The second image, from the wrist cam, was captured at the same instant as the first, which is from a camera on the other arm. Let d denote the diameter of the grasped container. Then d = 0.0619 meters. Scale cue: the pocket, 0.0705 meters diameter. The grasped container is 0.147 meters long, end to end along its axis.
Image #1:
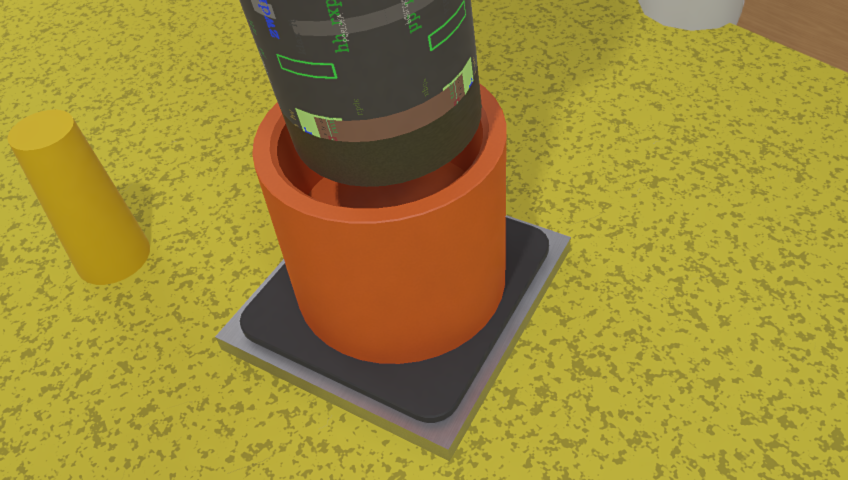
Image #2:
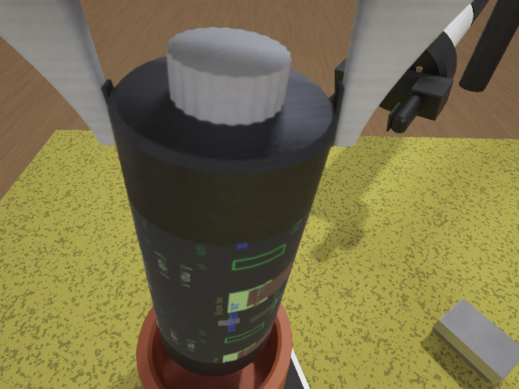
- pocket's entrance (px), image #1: (378,131)
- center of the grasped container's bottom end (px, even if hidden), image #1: (387,121)
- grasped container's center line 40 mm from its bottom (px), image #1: (362,15)
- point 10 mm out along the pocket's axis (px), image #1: (375,107)
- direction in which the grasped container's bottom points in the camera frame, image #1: [0.14, 0.63, 0.76]
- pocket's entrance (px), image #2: (215,335)
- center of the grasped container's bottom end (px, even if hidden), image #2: (216,317)
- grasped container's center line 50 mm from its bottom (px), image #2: (219,267)
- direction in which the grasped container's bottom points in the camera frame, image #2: [-0.11, 0.71, 0.69]
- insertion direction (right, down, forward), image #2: [-0.02, 0.71, 0.70]
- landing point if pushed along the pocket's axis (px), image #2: (217,323)
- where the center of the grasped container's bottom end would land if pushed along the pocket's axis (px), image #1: (390,141)
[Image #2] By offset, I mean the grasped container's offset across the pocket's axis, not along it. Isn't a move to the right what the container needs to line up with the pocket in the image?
No
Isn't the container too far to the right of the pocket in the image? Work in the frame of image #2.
Yes
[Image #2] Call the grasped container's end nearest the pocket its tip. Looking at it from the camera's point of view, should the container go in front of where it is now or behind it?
front
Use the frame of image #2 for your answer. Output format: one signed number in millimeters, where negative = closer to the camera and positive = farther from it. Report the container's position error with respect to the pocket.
7
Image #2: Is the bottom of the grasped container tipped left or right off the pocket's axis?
left
